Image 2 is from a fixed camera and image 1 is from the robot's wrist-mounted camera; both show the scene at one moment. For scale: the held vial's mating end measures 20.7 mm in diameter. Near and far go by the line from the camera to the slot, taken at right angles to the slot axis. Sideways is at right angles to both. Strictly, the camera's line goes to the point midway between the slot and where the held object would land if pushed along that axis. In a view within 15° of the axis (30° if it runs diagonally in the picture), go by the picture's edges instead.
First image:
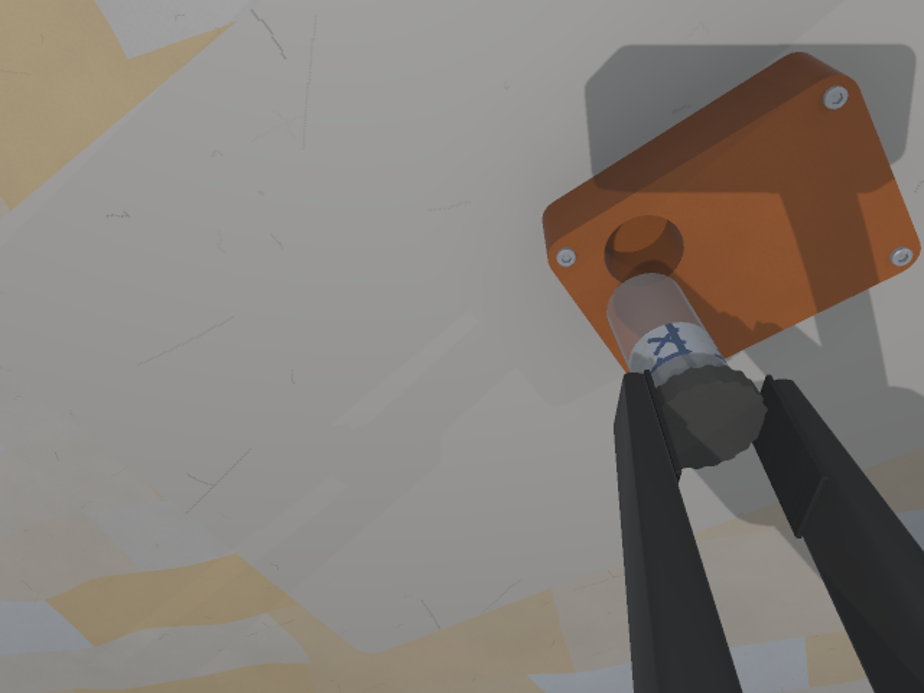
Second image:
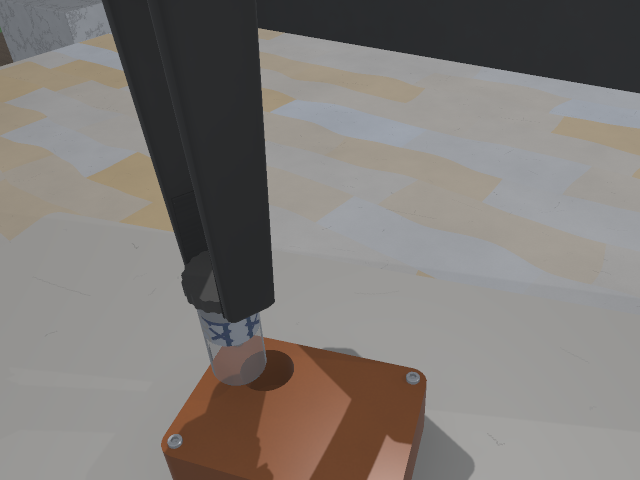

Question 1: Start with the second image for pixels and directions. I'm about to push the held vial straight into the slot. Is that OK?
No. Swing the held vial's tail end 6.4° away from the camera, pivoting on its tip. Shift the held vial 10.0 mm right and 3.7 mm away from the camera. Then guide it straight in.
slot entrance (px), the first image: [643, 251]
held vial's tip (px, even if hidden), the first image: [643, 304]
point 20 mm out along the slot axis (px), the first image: [658, 287]
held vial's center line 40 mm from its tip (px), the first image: [693, 400]
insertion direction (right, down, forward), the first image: [0.03, -0.56, 0.83]
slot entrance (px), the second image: [267, 369]
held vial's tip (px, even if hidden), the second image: [239, 364]
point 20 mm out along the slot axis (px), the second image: [261, 333]
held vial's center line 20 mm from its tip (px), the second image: [232, 330]
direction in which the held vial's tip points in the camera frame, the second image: [0.03, 0.75, 0.66]
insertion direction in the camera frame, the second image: [0.06, 0.82, 0.58]
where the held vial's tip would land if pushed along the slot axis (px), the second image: [243, 382]
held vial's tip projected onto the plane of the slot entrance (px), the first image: [636, 285]
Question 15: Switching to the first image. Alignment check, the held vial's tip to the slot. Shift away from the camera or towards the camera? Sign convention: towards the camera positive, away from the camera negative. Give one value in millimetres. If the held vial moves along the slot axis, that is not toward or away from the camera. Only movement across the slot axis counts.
9.5
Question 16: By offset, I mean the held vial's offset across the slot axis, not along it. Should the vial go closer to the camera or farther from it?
Closer
